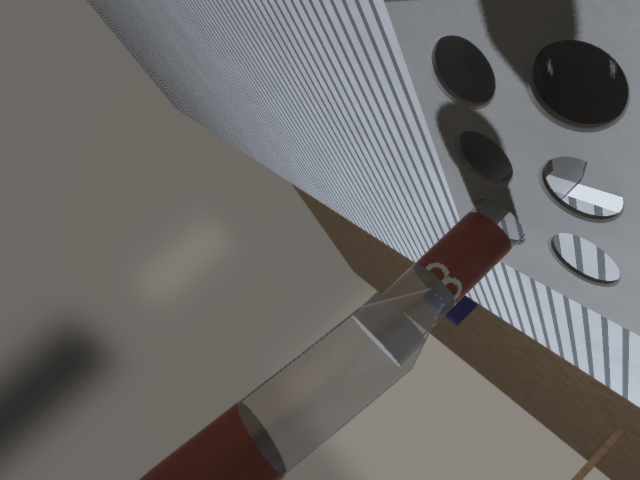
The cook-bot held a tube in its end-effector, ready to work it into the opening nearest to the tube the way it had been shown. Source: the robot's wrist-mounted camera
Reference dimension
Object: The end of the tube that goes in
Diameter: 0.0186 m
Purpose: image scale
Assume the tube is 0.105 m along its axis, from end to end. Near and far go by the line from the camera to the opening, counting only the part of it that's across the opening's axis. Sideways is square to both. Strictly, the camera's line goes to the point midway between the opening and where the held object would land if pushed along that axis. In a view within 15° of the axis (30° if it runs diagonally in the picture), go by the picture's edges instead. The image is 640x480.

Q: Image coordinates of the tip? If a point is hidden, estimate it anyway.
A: (437, 295)

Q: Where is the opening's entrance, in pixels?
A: (577, 190)

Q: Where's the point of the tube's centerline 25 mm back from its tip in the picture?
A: (357, 360)

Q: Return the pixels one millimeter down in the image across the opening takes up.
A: 4.4

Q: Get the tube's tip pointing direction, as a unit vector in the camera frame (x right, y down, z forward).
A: [0.80, -0.58, 0.17]

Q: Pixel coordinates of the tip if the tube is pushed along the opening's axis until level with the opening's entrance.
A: (553, 182)

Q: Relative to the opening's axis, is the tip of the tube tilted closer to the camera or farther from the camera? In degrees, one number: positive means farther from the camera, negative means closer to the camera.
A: 5

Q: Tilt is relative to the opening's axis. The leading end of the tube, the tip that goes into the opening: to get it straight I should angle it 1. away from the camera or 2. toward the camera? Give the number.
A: 2

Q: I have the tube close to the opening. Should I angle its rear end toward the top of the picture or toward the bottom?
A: Bottom

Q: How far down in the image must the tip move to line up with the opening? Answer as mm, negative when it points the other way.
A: 5.3

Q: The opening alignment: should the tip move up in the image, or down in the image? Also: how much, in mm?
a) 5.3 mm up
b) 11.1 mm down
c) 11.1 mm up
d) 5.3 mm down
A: d

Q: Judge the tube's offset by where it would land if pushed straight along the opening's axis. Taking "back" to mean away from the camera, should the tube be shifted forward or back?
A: forward

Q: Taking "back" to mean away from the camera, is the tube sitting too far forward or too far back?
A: too far back
